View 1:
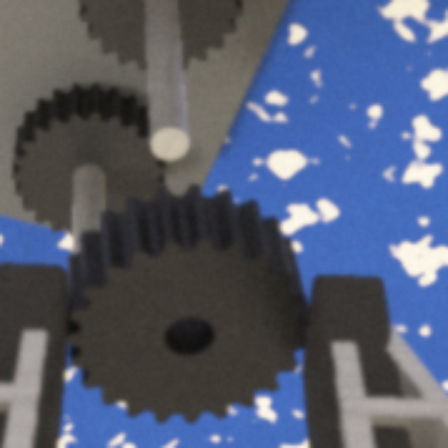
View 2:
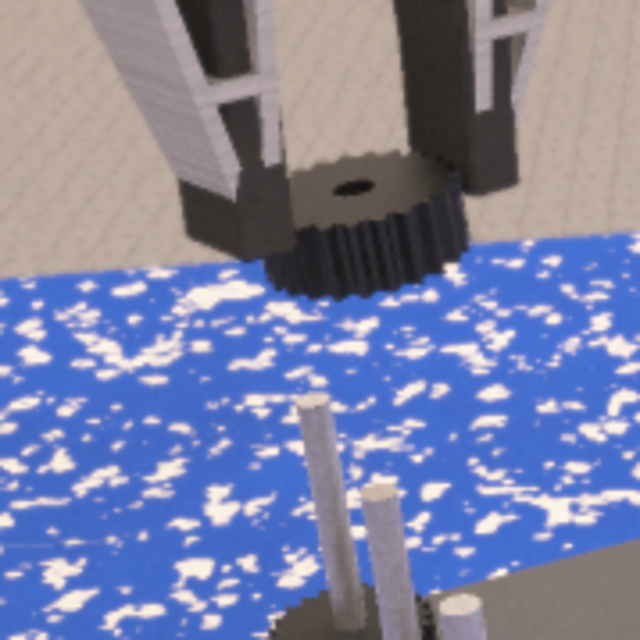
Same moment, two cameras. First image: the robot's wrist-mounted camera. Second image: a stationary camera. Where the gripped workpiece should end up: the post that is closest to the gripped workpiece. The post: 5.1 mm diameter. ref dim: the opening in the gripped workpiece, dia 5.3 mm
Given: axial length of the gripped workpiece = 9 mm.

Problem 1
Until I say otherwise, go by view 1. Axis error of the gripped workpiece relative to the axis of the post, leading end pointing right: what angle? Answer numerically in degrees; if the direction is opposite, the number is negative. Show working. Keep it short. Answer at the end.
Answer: Leading end at [181, 278]
10 mm back along its center line: [190, 341]
If it were straight, that would be at [185, 341]
The difference has a component of 5.2 px right
At about 9.61 px/mm, that's 5.2 / 9.61 = 0.5 mm
Its back end leans asin(0.5 / 10) = 3° that way, so its leading end points left
So: -3

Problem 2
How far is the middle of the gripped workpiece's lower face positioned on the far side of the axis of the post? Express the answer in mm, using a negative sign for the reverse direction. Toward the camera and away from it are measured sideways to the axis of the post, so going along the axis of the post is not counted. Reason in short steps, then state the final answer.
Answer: View 1: leading end at [181, 278], post at [169, 144]
View 2: leading end at [368, 258], post at [378, 491]
Let g be the gap along the axis, d the offset away from view 1's camera, and s the offset to the right in view 1
s ≈ 0.3 mm
In view 1 it looks 14.8 mm out along the axis: 0.57 g + 0.82 d = 14.8
In view 2 it looks 29.0 mm out along the axis: 0.9 g + 0.36 d - 0.25 s = 29.0
Solving: g = 34.7 mm, d = -6.1 mm
So: -6.1
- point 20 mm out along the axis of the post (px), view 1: [175, 238]
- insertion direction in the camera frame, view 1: [-0.03, -0.57, 0.82]
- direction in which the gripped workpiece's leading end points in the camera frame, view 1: [-0.08, -0.57, 0.81]
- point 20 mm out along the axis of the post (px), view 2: [357, 355]
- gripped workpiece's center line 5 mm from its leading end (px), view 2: [361, 220]
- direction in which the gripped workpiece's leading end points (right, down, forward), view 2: [0.13, 0.86, 0.49]
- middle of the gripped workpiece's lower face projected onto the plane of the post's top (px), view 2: [406, 504]
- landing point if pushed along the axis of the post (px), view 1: [169, 105]
